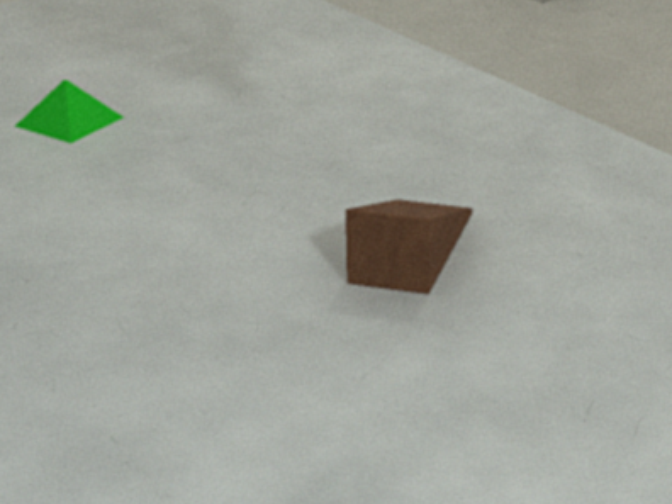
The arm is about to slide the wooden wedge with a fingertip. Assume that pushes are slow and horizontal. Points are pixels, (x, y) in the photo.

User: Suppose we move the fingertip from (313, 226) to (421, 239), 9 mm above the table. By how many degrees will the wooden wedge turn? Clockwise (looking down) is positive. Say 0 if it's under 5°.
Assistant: 26
